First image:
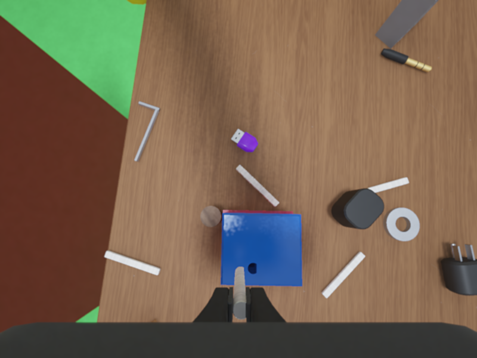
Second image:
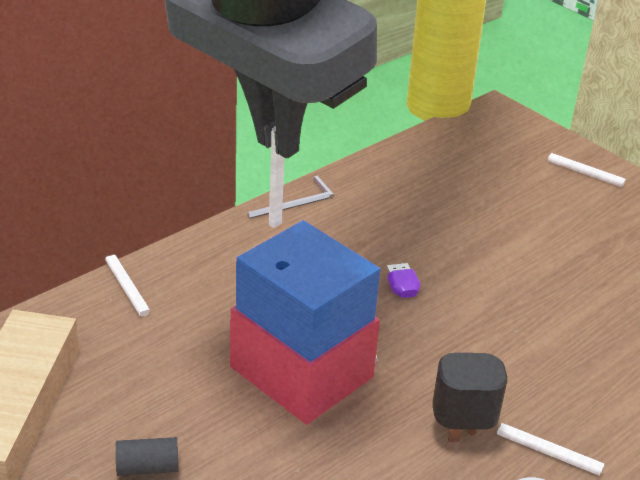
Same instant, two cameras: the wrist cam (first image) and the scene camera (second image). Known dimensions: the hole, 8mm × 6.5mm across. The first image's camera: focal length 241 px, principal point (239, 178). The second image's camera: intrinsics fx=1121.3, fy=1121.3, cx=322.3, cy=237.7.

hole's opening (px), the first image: (253, 268)
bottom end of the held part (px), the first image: (240, 272)
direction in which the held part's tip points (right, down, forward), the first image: [0.00, 0.13, 0.99]
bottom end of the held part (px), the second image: (275, 224)
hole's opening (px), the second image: (282, 265)
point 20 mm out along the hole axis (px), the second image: (283, 236)
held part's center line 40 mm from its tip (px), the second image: (277, 161)
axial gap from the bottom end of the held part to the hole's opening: 21.5 mm
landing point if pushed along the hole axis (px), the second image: (274, 255)
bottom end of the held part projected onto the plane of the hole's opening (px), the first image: (240, 264)
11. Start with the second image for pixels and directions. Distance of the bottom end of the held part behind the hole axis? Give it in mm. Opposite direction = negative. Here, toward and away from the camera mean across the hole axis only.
8.3
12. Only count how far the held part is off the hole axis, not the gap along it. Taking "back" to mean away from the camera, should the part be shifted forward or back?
forward
